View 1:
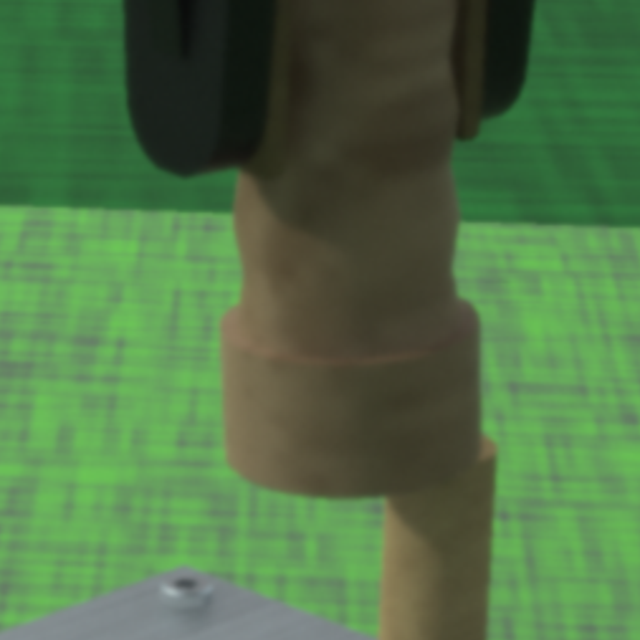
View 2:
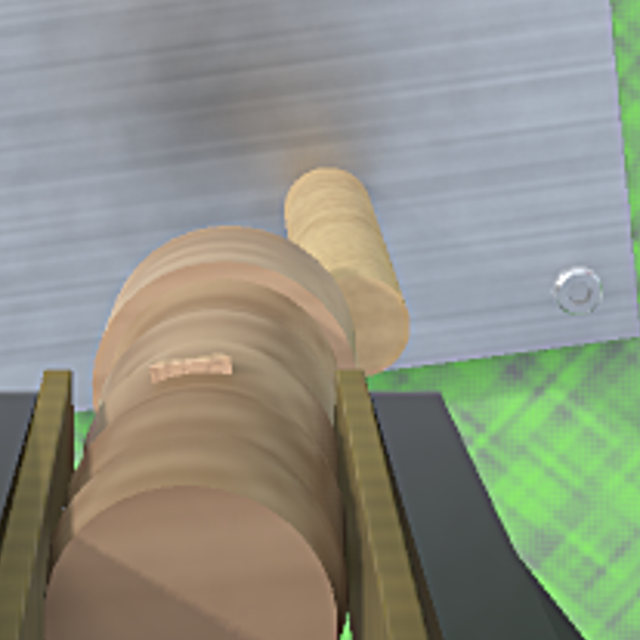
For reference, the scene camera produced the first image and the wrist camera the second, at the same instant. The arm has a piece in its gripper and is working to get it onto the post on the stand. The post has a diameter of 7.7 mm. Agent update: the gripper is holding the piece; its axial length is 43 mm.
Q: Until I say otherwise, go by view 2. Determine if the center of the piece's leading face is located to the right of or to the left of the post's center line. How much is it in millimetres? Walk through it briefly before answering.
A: Leading end at (231, 344), post at (356, 327)
Gap along the axis ≈ 1.5 mm
Pushed straight on, it lands at (231, 337)
Its miss has a component of 125.7 px to the left
Scale that way ≈ 13.88 px/mm
Offset = 125.7 / 13.88 = 9.1 mm
Answer: left, 9.1 mm
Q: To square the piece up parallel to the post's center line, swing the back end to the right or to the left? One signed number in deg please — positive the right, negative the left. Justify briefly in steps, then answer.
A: Leading end at (231, 344)
30 mm back along its center line: (205, 517)
If it were straight, that would be at (239, 534)
The difference has a component of 30.9 px to the left
At about 18.22 px/mm, that's 30.9 / 18.22 = 1.7 mm
Its back end leans asin(1.7 / 30) = 3° that way, so its leading end points to the right
Answer: 3
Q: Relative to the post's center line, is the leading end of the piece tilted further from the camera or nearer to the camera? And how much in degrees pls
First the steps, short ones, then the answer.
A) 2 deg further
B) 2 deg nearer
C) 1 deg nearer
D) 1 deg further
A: Leading end at (231, 344)
30 mm back along its center line: (205, 517)
If it were straight, that would be at (239, 534)
The difference has a component of 21.3 px nearer to the camera
At about 16.9 px/mm, that's 21.3 / 16.9 = 1.3 mm
Its back end leans asin(1.3 / 30) = 2° that way, so its leading end points further from the camera
Answer: A
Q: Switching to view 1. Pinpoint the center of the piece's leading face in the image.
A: (353, 453)
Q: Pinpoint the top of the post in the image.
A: (442, 445)
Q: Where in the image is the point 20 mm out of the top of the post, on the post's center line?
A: (457, 171)
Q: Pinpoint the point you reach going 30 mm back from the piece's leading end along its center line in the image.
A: (340, 29)
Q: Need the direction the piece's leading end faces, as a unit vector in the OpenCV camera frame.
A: [0.04, 0.94, 0.34]
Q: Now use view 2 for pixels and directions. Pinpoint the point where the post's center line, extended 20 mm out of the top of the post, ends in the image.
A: (384, 437)
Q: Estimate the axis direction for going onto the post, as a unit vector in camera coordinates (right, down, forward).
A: [0.00, -0.22, 0.98]
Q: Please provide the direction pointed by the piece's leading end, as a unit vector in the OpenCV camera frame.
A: [0.06, -0.18, 0.98]
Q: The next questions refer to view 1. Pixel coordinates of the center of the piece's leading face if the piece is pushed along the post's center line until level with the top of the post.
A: (352, 473)
